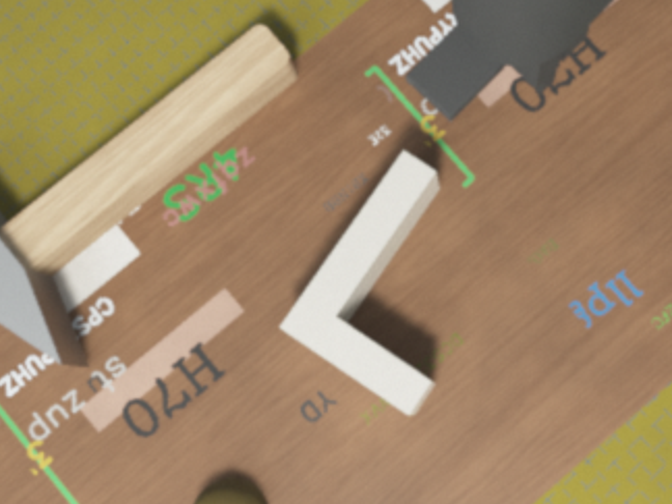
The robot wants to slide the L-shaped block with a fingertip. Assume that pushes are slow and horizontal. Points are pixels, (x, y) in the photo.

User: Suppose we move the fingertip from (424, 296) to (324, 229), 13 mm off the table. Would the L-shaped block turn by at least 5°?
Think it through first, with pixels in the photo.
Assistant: In the photo, it goes mostly left.
The center of mass is at (367, 293).
The push's line passes above the center of mass.
Pushing left, above the center of mass, turns it counterclockwise.
Answer: Yes
